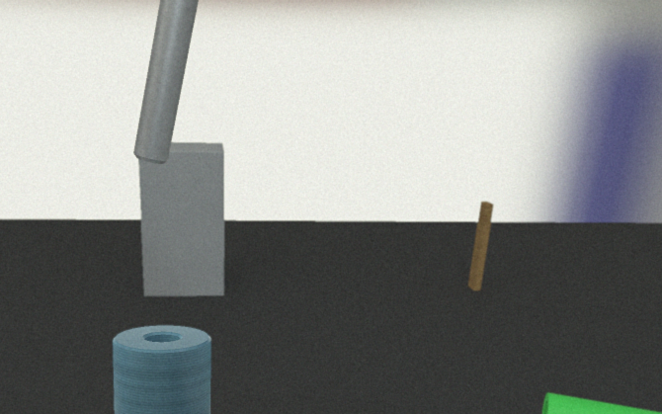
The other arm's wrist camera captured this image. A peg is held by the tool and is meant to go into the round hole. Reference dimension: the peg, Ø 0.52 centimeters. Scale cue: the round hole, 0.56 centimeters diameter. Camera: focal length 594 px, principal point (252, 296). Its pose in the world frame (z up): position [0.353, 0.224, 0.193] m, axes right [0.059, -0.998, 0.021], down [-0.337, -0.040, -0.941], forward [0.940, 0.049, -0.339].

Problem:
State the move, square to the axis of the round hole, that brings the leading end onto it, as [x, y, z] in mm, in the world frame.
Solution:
[-0.5, -1.8, 0.1]
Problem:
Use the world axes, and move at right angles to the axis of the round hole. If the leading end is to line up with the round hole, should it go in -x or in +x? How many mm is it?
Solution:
0.5 mm -x
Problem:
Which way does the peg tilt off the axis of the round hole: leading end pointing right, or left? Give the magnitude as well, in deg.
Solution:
11° left
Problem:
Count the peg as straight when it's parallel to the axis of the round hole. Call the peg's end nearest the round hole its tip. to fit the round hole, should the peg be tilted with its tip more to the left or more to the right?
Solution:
right
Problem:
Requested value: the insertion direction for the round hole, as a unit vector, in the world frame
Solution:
[-0.15, -0.01, -0.99]
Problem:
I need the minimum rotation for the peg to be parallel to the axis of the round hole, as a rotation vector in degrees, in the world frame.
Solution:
[-12, 5, 2]
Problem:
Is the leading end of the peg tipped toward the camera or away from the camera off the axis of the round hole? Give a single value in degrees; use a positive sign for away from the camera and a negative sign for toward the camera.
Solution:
8
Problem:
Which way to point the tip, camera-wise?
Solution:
Toward the camera.
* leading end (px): (150, 160)
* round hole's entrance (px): (162, 336)
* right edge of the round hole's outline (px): (180, 336)
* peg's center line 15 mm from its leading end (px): (169, 56)
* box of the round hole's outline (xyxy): [144, 332, 180, 341]
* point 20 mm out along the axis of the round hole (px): (161, 209)
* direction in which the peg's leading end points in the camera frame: [-0.23, 0.93, 0.28]
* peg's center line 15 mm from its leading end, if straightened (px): (148, 55)
